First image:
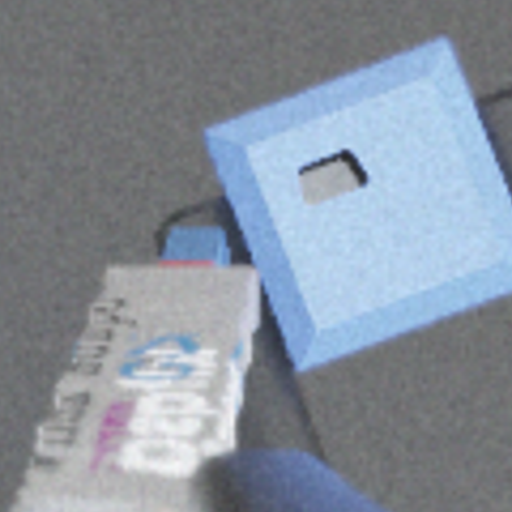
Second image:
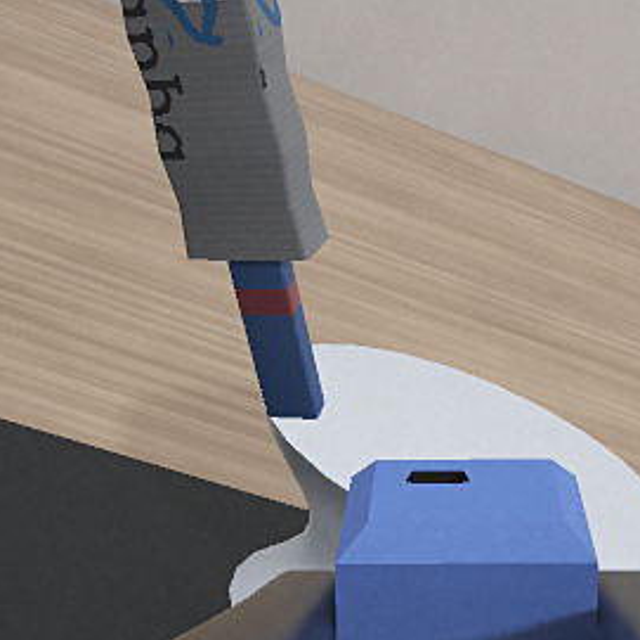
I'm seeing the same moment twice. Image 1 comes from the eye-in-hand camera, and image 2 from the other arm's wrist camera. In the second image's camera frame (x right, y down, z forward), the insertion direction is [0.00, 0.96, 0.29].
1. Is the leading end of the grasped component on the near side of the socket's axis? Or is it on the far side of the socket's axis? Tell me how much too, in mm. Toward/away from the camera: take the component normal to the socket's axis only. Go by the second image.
Near side, 1 mm
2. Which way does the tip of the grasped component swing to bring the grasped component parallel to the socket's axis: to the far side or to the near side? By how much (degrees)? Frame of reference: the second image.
Near side, 13.4 deg
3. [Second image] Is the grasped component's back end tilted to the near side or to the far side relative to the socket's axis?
Near side
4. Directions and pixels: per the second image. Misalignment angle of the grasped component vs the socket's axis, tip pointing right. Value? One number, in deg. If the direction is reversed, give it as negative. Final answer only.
9.8
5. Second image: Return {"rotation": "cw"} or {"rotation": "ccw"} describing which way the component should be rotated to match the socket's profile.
{"rotation": "ccw"}
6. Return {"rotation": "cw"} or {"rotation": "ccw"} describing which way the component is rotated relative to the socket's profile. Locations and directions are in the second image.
{"rotation": "cw"}
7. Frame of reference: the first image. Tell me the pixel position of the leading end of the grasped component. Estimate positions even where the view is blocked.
(197, 244)
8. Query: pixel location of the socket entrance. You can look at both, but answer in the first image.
(331, 177)
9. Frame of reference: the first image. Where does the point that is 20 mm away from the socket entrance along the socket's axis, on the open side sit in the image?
(342, 159)
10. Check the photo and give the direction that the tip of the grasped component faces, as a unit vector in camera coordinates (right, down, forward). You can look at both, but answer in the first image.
[0.17, -0.22, 0.96]
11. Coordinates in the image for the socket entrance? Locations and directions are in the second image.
(437, 476)
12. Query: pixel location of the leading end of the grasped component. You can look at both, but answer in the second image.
(298, 410)
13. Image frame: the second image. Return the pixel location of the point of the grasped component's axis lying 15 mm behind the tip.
(251, 218)
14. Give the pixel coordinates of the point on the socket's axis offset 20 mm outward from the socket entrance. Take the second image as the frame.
(436, 204)
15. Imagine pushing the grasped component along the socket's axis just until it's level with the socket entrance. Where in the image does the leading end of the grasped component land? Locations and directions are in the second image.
(301, 482)
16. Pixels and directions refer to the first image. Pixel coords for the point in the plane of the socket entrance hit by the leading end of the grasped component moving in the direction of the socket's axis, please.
(198, 246)
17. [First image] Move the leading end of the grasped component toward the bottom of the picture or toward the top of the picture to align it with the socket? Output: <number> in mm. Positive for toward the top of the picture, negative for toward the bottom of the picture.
5
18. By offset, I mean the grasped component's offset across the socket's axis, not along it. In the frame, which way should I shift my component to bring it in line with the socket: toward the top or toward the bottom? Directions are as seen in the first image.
top
